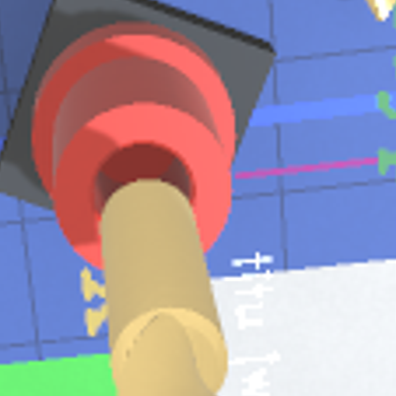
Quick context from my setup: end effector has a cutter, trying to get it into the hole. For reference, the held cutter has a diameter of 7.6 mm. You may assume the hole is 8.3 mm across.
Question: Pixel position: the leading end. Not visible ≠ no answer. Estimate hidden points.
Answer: (147,223)
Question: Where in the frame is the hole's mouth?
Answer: (142,193)
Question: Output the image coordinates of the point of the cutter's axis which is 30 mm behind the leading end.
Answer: (168,358)
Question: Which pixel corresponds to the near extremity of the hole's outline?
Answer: (134,145)
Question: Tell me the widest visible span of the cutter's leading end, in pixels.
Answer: 76 px
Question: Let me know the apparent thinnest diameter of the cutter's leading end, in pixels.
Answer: 73 px
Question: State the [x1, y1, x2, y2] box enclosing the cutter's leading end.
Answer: [109, 186, 185, 259]
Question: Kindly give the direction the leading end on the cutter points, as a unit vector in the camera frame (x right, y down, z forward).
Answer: [0.00, -0.45, 0.89]
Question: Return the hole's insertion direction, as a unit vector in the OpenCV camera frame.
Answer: [0.00, -0.45, 0.89]
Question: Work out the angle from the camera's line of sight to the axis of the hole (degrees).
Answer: 16 degrees
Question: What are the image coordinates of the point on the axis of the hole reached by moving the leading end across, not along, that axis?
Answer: (147,222)
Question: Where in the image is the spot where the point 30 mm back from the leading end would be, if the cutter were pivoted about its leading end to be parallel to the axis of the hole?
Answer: (168,358)
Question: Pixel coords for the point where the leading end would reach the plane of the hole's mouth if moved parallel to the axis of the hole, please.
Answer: (142,194)
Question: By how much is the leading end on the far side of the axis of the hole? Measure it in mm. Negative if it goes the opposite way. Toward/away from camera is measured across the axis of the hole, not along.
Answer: 0.1
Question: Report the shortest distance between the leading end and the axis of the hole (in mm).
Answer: 0.1 mm
